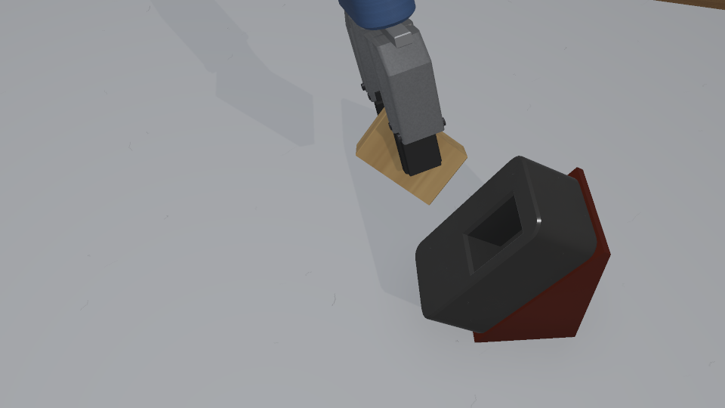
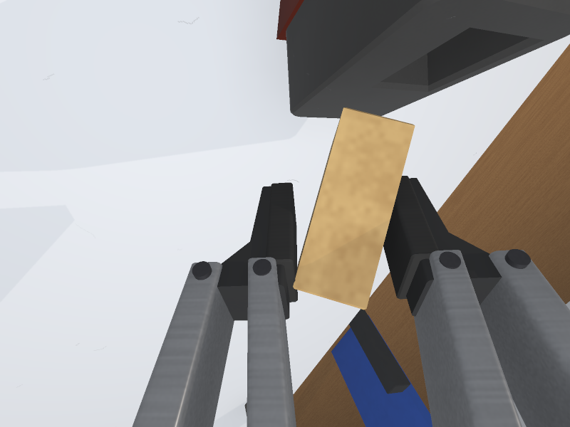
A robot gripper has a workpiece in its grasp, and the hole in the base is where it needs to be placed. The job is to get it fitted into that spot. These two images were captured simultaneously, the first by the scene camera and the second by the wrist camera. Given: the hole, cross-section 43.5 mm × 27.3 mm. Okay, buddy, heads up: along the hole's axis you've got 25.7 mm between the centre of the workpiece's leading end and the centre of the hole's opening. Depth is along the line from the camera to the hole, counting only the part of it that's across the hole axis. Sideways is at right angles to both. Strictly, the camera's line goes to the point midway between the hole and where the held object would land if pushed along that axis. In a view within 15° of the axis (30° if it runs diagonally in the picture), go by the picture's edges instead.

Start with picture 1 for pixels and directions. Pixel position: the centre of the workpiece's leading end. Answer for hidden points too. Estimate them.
(447, 176)
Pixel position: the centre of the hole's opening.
(491, 233)
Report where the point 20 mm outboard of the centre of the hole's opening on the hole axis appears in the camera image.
(464, 223)
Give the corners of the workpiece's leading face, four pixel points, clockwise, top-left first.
(463, 147), (467, 157), (430, 204), (427, 193)
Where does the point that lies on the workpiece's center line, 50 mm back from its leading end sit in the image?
(379, 128)
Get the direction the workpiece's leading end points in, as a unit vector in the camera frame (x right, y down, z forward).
[0.82, 0.54, 0.19]
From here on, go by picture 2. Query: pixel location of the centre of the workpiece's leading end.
(365, 136)
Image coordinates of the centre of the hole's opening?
(444, 67)
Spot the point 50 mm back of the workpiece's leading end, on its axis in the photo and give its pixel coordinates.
(326, 277)
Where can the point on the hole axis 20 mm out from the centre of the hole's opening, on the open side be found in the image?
(445, 121)
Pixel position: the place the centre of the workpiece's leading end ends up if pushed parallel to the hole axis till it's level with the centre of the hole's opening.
(362, 60)
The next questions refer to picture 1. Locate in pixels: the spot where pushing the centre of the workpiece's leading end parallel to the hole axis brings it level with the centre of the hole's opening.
(480, 188)
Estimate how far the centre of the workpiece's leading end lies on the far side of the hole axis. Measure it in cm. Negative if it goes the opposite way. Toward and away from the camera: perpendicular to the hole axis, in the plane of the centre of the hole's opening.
2.61
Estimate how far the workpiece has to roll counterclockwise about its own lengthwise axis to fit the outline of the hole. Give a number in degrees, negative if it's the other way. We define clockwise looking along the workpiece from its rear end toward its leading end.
-23
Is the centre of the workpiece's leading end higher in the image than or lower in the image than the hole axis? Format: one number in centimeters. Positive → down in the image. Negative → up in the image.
-2.26
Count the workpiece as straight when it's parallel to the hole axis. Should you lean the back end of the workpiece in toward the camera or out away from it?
toward
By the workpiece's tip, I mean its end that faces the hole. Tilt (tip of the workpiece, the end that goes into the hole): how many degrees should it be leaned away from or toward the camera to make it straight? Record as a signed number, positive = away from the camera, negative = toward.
15°
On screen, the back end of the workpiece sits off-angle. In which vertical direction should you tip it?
Down
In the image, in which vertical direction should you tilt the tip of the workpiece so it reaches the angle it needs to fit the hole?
Up
